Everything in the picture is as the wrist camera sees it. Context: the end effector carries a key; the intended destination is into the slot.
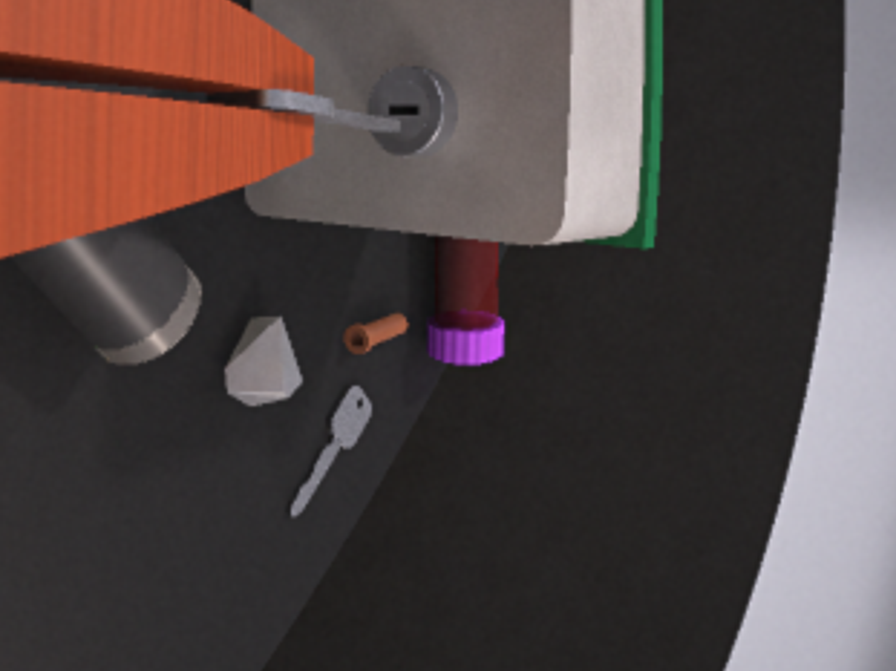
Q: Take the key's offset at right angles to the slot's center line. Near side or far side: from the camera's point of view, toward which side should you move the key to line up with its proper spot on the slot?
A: Far side
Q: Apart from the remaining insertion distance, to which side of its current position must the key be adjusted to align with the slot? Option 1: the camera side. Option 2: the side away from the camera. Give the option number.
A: 2
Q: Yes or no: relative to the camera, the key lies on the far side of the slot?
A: No
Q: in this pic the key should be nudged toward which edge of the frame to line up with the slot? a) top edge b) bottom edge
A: a
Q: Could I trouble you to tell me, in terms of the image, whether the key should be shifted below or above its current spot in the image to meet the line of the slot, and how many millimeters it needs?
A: Above, 4 mm
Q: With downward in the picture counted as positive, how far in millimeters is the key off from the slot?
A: +4 mm
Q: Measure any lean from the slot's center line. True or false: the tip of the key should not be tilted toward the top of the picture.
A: False
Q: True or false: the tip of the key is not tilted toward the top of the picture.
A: True
